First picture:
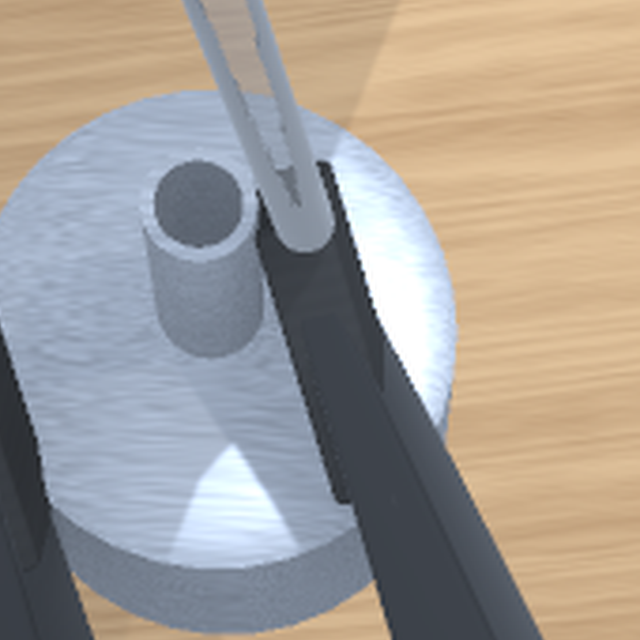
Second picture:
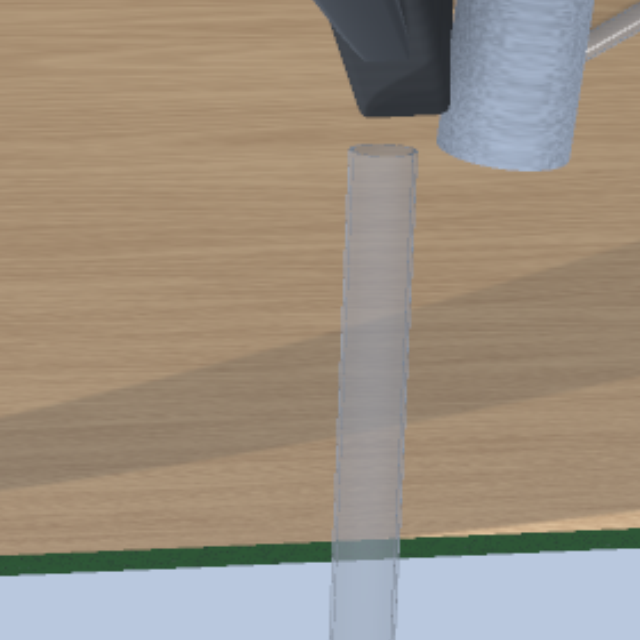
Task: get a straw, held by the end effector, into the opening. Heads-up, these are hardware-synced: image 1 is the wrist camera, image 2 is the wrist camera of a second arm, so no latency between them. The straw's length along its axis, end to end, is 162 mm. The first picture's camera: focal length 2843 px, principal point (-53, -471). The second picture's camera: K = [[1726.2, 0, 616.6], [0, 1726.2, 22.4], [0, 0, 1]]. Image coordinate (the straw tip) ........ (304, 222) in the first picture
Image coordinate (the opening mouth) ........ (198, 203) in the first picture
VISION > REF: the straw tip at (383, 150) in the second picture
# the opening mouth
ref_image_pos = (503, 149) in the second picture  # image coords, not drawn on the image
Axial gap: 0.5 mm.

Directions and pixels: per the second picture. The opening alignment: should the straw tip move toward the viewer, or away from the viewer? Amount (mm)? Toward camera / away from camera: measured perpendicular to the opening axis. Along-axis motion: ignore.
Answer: Away, 3.1 mm

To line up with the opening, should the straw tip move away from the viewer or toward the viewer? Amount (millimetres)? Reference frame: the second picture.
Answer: Away, 3.1 mm

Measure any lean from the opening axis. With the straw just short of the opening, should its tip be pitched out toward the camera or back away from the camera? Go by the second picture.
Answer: Out toward the camera

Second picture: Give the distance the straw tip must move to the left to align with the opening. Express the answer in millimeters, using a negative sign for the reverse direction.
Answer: -9.9

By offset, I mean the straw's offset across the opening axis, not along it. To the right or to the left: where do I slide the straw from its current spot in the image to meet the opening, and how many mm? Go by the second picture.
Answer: To the right, 9.9 mm

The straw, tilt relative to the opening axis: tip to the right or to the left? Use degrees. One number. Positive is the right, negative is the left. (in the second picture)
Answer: -5

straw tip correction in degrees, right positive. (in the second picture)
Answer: 5
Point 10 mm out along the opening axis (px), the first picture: (194, 166)
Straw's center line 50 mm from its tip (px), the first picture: (249, 74)
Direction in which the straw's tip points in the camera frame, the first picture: [0.20, 0.45, 0.87]
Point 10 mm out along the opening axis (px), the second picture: (486, 261)
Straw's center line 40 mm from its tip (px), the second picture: (363, 613)
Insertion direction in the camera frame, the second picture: [0.15, -0.97, -0.20]
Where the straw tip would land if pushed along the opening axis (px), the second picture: (384, 144)
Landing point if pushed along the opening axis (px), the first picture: (304, 224)
